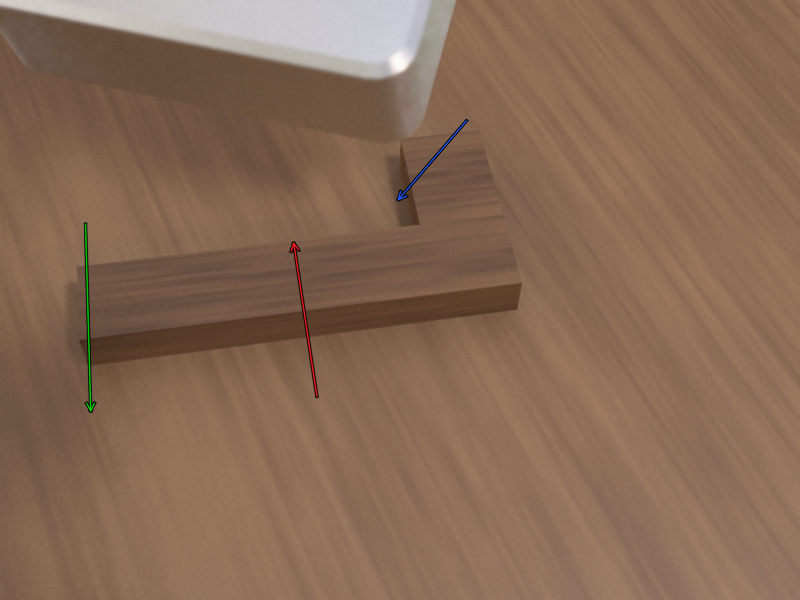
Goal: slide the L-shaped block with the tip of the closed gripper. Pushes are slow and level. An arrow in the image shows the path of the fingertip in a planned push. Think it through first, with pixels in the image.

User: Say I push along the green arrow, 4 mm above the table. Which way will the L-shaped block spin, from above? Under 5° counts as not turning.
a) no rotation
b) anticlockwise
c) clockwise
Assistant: Center of mass: [334, 266]
Path: [85, 223] to [90, 410]
Looking along the push, its line passes 82 mm right of the center of mass.
Pushing on the right turns it counterclockwise.
Answer: b
